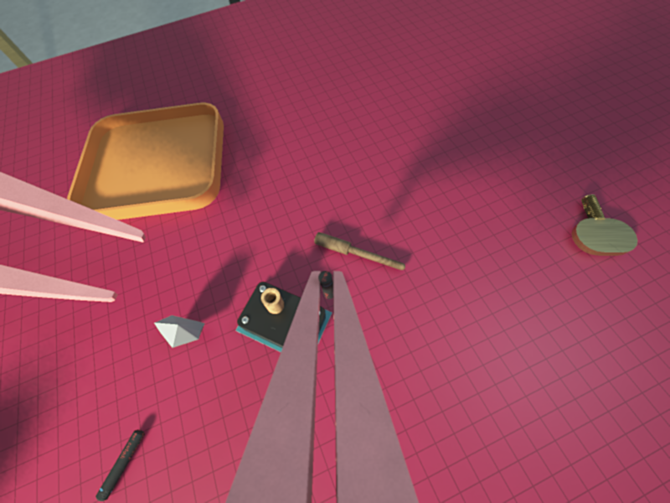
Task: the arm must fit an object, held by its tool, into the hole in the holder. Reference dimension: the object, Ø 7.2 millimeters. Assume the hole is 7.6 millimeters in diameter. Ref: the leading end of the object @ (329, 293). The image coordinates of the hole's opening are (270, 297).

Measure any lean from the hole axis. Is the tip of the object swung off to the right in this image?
Yes.
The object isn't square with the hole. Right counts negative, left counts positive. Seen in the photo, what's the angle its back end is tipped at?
5°
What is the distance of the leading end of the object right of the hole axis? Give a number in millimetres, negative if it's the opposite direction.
36.3
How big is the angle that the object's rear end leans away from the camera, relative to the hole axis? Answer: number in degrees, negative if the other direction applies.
-3
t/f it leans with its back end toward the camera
true
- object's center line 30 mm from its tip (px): (326, 281)
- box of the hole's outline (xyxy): [264, 291, 276, 302]
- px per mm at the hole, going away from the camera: 1.5
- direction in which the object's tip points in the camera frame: [0.06, 0.35, 0.94]
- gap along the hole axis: 5.2 mm
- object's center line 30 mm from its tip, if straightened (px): (329, 277)
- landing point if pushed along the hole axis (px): (329, 296)
